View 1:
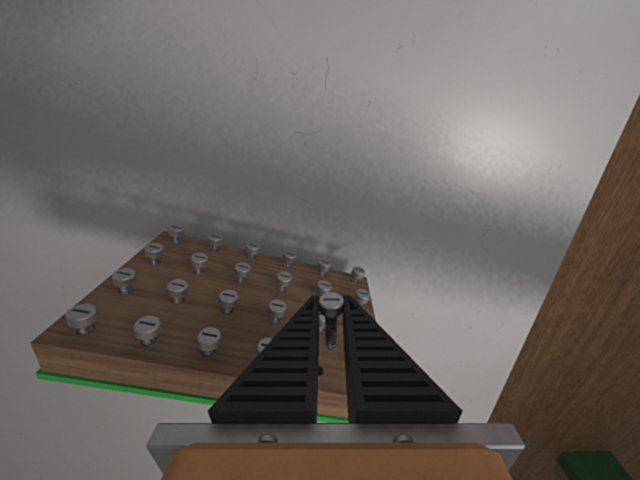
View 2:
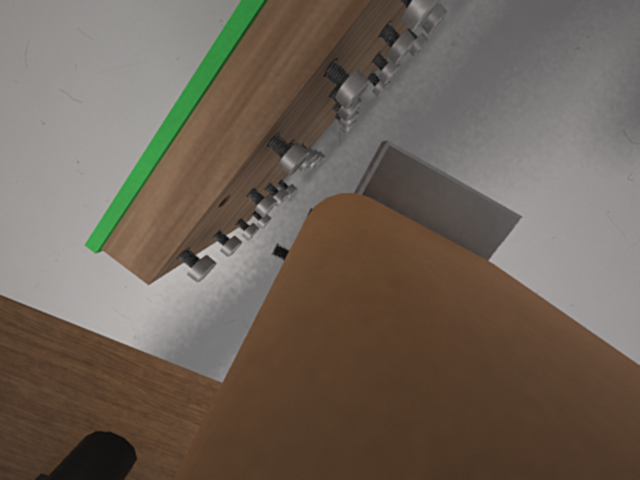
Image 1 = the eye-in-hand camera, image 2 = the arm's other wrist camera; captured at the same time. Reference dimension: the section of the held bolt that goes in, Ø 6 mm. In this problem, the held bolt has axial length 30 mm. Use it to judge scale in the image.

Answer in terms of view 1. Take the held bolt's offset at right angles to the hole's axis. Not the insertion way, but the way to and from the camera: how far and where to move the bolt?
3.9 mm farther from the camera
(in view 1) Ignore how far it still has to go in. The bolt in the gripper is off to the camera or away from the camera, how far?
To the camera, 3.9 mm.
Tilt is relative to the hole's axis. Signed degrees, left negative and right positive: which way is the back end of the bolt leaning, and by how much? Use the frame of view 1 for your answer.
-15°
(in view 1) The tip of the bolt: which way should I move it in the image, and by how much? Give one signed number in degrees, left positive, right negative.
15°
